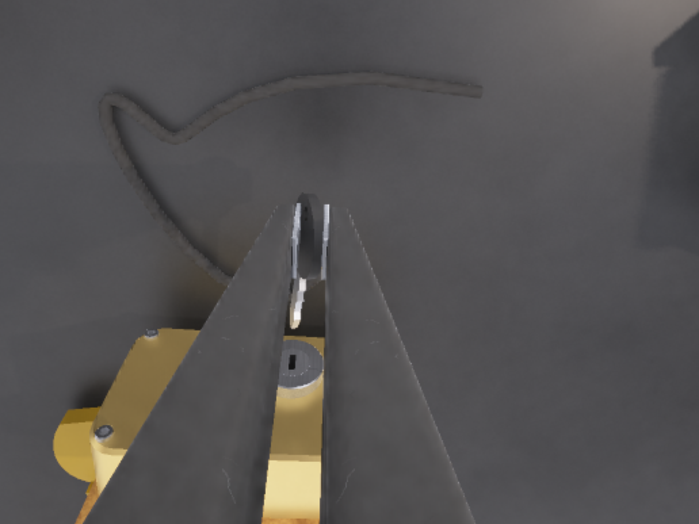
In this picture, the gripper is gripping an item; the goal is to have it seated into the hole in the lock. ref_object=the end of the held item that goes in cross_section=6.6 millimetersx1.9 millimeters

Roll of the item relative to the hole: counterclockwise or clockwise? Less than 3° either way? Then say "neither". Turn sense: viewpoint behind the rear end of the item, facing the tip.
counterclockwise
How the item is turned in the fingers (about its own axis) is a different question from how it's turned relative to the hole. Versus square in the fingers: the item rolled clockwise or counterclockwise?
counterclockwise
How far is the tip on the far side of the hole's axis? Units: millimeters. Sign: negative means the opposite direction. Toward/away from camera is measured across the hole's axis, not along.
-10.9
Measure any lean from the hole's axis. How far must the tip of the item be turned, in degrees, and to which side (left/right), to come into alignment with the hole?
3 degrees, right
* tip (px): (293, 325)
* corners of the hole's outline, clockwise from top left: (289, 354), (296, 354), (294, 370), (288, 369)
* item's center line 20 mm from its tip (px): (301, 273)
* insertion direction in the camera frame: [-0.14, 0.89, 0.43]
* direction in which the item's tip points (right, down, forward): [-0.18, 0.89, 0.42]
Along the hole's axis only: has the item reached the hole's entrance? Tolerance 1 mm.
no
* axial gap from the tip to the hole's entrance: 26.5 mm
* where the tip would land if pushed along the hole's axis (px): (287, 386)
